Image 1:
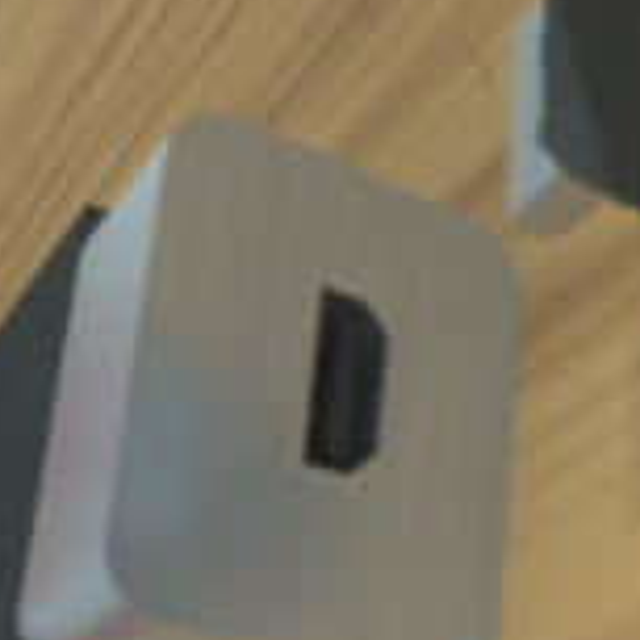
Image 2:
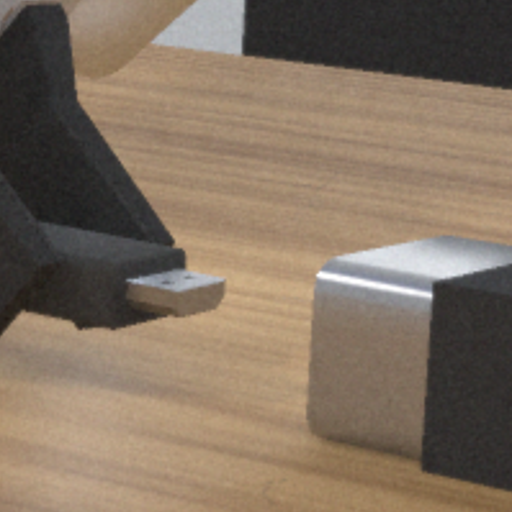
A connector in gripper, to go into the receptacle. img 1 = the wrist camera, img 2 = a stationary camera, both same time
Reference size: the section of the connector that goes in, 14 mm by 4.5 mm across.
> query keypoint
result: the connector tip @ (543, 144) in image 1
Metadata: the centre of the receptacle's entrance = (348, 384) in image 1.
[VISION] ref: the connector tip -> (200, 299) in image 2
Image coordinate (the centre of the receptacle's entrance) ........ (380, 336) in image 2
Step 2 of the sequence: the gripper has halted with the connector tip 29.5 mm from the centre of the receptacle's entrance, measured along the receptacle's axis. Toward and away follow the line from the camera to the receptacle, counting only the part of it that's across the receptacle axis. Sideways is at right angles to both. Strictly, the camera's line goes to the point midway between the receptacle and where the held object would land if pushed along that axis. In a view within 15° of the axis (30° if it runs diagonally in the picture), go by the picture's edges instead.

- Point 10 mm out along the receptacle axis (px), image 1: (410, 334)
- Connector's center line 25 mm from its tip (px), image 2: (65, 272)
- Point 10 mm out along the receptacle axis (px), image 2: (324, 325)
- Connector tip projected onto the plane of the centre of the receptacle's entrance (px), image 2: (365, 331)
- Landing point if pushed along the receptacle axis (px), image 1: (334, 326)
